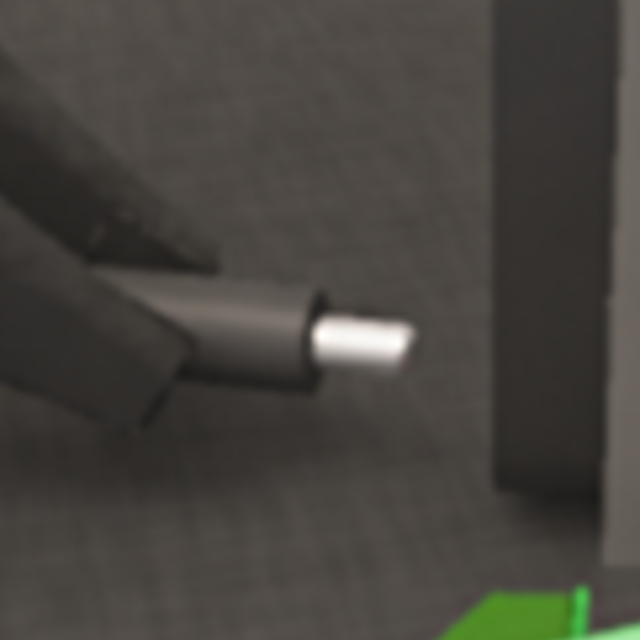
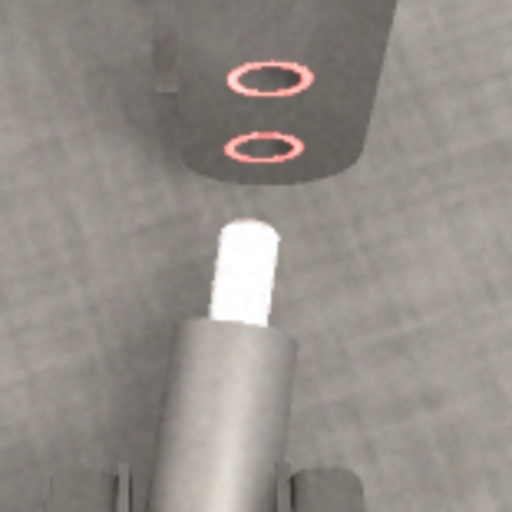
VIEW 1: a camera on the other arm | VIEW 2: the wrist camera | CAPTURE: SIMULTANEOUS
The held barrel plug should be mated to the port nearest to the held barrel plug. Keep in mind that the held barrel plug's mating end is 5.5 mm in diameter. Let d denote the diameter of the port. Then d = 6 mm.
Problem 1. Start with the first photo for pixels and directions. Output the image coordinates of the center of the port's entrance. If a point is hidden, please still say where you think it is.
[497, 389]

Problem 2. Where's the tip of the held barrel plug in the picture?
[412, 352]

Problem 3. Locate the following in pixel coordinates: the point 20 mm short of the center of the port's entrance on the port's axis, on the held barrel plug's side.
[315, 384]

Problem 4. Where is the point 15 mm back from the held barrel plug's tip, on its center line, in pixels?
[281, 338]

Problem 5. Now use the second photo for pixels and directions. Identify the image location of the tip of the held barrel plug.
[251, 226]

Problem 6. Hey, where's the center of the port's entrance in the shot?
[263, 147]

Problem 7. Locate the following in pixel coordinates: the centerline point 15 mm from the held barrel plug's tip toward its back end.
[229, 378]

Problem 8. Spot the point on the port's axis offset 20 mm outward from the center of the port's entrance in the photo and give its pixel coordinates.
[268, 343]

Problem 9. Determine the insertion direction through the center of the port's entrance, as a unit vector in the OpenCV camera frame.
[-0.01, -0.94, 0.34]

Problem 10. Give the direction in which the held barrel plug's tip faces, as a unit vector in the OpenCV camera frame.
[0.14, -0.93, 0.33]

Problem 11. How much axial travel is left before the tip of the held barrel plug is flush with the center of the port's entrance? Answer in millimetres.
9 mm

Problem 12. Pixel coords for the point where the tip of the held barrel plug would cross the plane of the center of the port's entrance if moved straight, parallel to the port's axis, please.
[249, 135]

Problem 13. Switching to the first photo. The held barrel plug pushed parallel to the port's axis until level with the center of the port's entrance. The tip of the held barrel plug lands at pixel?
[498, 355]

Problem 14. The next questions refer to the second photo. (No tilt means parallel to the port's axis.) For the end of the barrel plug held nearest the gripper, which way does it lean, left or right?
left

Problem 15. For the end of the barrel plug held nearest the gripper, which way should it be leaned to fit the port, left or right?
right

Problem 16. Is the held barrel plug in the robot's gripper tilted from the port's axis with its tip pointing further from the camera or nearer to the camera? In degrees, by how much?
0.0°

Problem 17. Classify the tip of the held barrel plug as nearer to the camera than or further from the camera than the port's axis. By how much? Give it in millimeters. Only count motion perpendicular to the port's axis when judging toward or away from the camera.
Nearer, 3 mm

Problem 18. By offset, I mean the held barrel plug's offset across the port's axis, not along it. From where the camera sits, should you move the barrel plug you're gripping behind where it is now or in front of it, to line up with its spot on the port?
Behind
